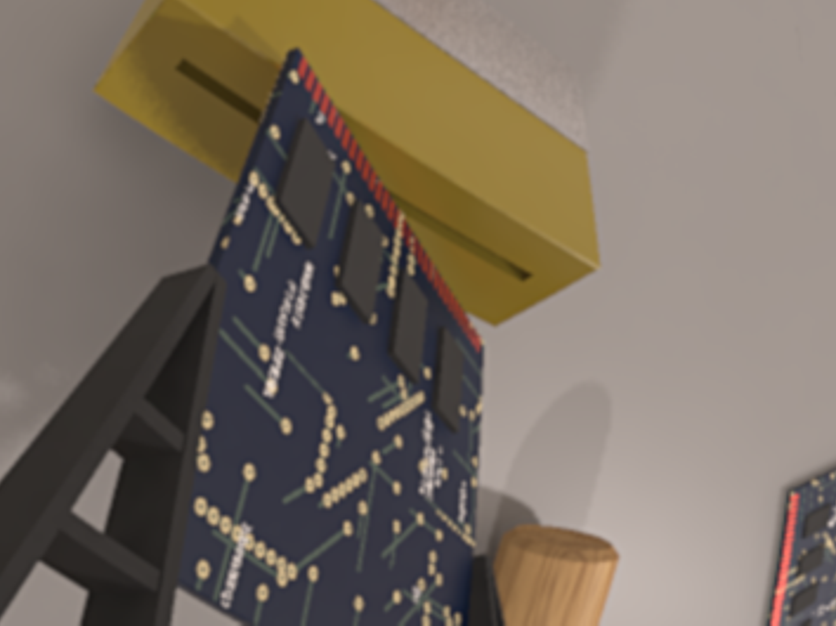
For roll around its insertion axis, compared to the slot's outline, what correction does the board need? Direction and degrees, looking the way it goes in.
Counterclockwise 24.8°
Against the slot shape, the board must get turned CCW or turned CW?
CCW
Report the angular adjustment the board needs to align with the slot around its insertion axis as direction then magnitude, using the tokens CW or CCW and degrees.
CCW 24.8
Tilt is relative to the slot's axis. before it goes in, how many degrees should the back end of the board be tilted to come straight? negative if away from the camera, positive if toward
-4.5°
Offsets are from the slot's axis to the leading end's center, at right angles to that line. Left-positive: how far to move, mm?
5.0 mm
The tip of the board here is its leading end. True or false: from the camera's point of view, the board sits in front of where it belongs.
False
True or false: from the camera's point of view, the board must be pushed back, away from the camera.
False
